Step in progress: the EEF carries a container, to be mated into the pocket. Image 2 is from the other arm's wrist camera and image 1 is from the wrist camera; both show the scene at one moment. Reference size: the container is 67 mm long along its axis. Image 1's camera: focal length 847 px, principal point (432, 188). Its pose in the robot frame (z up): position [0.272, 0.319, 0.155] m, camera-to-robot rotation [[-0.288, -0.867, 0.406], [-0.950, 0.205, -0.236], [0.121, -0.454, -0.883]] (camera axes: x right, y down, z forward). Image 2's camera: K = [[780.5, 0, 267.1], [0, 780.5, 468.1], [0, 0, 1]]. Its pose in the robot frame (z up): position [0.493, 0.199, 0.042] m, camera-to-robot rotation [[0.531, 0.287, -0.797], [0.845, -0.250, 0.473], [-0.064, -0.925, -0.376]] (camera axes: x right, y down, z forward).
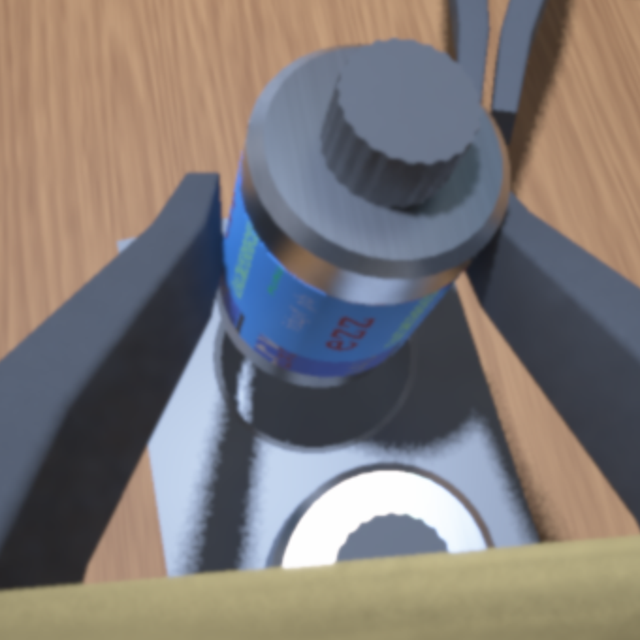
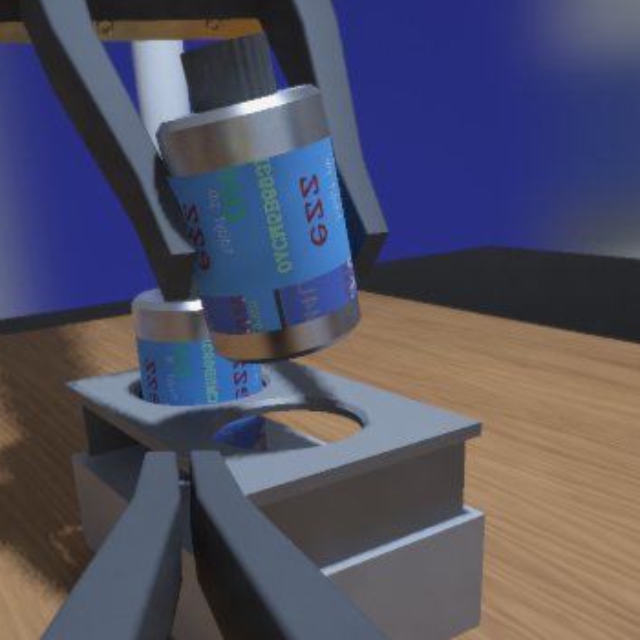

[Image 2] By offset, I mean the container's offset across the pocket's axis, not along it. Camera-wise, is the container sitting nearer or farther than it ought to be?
nearer
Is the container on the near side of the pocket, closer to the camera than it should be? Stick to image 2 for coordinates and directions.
Yes
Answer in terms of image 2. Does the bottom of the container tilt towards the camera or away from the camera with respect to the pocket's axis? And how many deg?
5° away
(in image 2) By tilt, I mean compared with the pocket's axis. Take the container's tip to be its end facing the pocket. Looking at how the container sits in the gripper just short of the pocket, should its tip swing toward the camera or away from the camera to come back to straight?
Its tip should swing 5° toward the camera.
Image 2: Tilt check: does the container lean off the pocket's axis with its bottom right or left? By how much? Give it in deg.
9° right
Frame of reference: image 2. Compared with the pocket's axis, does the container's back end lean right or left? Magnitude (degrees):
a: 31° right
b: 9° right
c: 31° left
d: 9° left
d
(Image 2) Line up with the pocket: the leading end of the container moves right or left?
left
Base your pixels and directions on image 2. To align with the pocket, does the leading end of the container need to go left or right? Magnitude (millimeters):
1.6 mm left
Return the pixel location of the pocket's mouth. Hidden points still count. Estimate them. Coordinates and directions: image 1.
(317, 348)
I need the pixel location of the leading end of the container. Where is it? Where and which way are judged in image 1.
(316, 292)
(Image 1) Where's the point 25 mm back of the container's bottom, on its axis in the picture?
(342, 238)
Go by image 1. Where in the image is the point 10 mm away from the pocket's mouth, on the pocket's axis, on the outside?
(317, 334)
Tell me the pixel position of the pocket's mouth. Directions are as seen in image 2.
(286, 421)
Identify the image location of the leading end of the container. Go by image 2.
(288, 337)
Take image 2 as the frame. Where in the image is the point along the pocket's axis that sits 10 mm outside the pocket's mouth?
(284, 385)
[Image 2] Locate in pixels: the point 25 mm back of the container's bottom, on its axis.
(266, 239)
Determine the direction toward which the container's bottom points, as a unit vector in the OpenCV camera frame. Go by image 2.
[0.22, 0.87, 0.44]
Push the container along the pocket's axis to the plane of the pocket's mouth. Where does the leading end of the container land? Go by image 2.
(292, 425)
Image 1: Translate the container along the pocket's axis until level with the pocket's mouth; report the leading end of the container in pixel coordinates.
(316, 329)
